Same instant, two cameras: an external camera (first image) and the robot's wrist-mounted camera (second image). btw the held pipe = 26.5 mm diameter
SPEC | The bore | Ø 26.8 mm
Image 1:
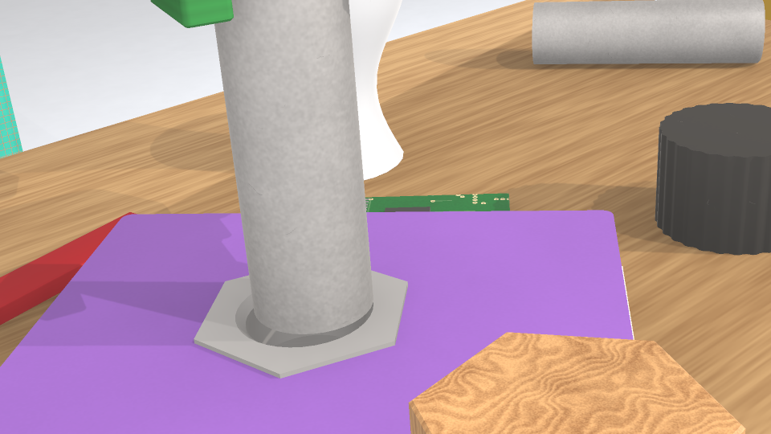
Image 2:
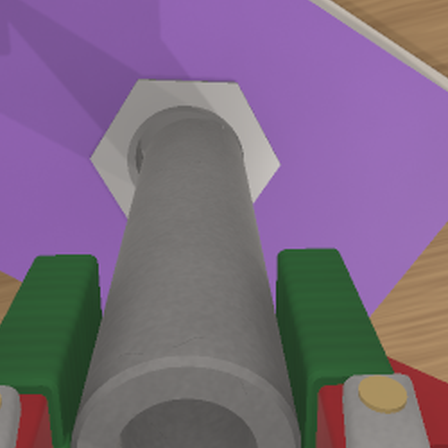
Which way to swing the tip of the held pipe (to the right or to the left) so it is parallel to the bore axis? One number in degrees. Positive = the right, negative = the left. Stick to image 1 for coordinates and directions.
0.3
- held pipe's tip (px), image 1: [313, 302]
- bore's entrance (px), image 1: [304, 309]
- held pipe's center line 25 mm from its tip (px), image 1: [302, 199]
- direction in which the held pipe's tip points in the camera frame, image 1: [0.06, 0.91, 0.41]
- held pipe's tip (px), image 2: [193, 166]
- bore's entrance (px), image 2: [185, 161]
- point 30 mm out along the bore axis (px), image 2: [181, 211]
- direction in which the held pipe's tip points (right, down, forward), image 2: [-0.03, -0.29, 0.96]
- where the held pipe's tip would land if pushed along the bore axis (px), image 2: [193, 164]
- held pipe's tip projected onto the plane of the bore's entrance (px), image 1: [314, 308]
